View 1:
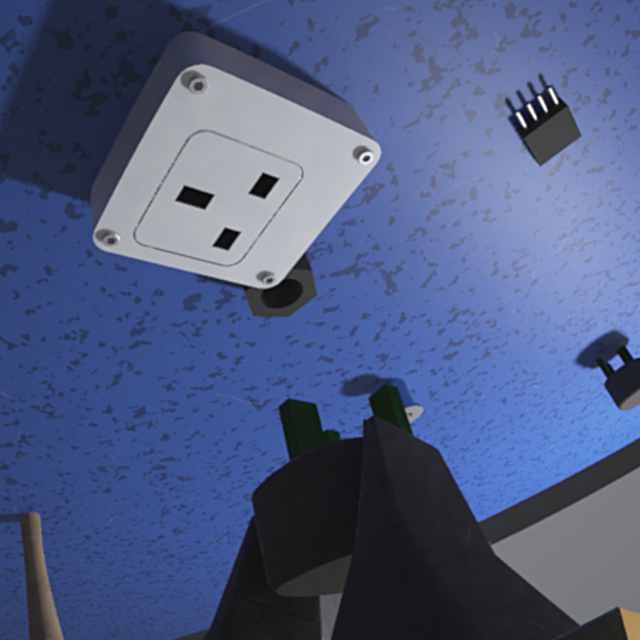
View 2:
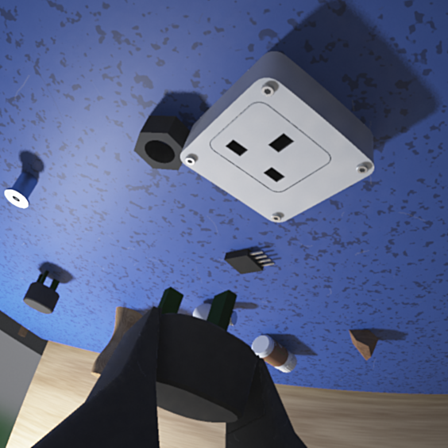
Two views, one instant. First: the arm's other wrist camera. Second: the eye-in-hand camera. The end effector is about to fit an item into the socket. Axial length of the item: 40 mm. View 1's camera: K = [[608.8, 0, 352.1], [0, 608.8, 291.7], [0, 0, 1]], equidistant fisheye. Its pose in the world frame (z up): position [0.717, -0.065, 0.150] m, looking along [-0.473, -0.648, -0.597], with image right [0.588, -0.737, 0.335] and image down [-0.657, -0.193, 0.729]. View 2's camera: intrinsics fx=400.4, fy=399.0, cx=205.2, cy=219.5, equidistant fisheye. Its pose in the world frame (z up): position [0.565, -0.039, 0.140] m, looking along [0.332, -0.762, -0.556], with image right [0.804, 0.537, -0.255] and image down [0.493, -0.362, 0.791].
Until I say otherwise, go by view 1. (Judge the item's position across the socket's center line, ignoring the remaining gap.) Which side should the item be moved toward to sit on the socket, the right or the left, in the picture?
left
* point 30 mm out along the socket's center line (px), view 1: (239, 279)
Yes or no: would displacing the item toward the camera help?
Yes
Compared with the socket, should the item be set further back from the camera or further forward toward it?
Further forward
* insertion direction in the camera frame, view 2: [0.26, -0.79, 0.56]
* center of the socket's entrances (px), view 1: (217, 204)
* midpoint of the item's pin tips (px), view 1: (322, 408)
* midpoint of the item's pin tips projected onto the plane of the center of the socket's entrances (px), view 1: (253, 217)
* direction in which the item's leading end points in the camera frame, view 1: [-0.24, -0.76, 0.60]
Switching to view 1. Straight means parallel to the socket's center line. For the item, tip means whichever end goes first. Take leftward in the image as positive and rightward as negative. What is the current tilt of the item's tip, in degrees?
-5.7°
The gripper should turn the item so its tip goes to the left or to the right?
So the tip goes to the left.
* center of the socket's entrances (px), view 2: (269, 151)
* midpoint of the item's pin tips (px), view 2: (213, 299)
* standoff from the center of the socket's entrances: 68 mm
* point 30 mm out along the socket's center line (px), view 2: (257, 204)
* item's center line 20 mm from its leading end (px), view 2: (197, 349)
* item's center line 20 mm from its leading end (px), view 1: (342, 486)
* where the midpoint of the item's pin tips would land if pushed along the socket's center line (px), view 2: (249, 164)
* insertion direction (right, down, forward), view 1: [-0.33, -0.73, 0.60]
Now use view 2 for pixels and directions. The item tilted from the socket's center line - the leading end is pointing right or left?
right
